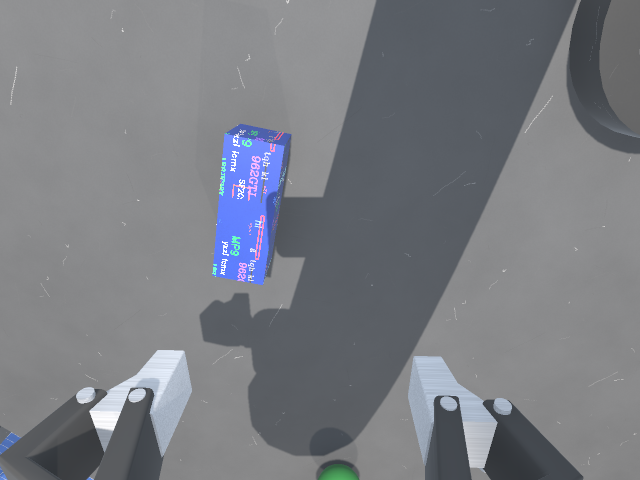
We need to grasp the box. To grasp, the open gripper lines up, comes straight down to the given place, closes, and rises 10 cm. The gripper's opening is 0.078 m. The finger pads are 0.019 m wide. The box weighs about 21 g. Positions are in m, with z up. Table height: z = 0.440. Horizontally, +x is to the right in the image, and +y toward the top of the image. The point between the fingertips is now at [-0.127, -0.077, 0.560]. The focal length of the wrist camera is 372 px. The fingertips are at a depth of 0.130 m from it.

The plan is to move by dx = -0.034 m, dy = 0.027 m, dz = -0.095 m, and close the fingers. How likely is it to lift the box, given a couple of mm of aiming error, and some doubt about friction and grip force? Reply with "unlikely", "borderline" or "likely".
likely
